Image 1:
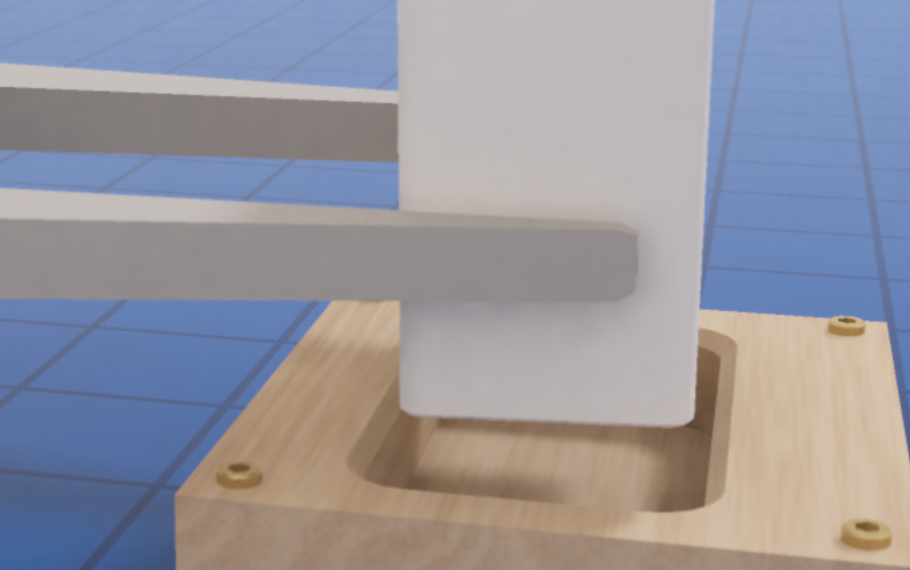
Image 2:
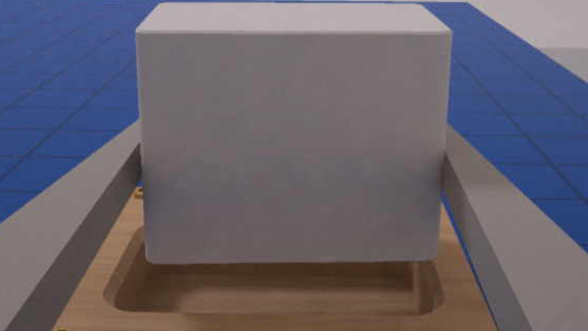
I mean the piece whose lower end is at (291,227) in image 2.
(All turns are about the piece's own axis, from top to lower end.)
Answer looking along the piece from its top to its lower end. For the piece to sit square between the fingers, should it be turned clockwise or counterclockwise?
Clockwise
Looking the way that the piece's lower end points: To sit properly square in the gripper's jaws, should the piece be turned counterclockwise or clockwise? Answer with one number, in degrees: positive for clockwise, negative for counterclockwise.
4
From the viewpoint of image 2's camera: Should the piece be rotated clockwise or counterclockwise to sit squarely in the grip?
Clockwise
